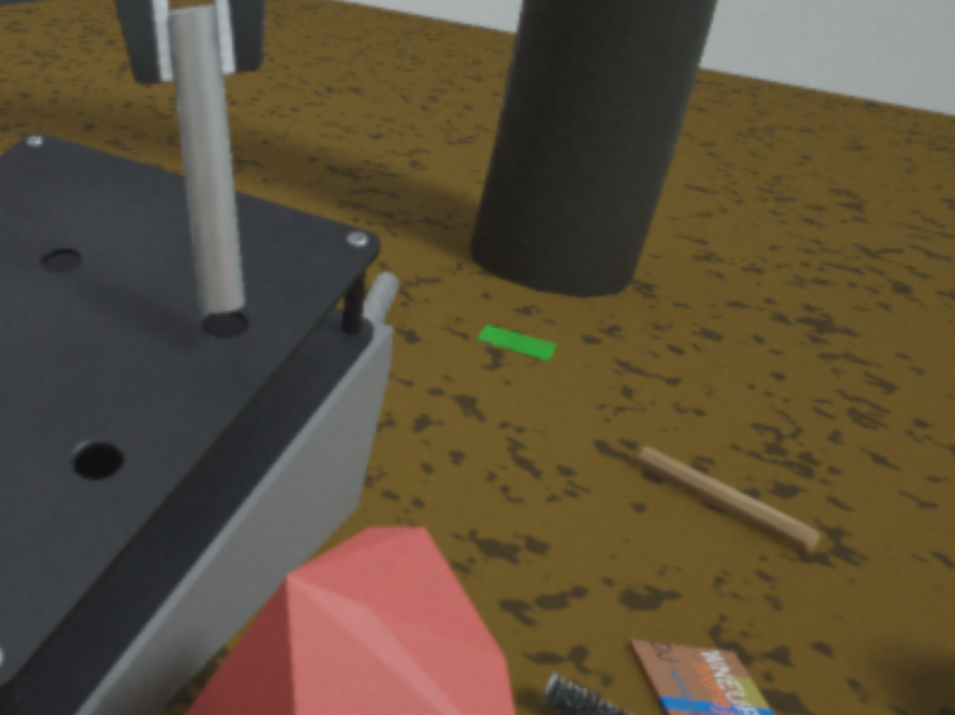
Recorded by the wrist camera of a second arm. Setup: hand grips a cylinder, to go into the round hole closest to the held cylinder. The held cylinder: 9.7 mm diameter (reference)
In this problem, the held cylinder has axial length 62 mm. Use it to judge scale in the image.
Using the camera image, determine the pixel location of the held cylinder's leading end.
(221, 304)
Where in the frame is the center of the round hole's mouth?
(224, 321)
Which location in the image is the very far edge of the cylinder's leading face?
(221, 297)
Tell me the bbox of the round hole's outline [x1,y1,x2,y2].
[202, 307, 247, 336]
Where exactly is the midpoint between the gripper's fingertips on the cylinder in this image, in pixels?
(198, 77)
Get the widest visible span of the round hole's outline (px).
45 px
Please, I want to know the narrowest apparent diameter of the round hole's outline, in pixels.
30 px
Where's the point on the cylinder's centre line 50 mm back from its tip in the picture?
(198, 71)
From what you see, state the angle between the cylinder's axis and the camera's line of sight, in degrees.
70°
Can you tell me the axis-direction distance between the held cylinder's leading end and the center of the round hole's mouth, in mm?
11 mm
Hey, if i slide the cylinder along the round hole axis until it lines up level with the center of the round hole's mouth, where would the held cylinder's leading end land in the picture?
(223, 341)
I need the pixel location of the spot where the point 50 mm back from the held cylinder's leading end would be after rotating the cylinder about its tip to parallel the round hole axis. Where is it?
(210, 101)
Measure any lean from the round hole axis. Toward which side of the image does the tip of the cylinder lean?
Right
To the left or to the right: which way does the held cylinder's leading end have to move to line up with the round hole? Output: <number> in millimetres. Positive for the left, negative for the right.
-1
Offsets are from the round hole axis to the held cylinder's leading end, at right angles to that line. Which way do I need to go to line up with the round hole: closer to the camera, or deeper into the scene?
Deeper into the scene.
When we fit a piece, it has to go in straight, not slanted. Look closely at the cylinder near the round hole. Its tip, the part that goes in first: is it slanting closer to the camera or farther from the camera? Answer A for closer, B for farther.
A
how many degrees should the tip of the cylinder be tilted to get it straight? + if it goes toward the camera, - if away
-21°
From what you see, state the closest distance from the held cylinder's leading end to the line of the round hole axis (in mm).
7 mm
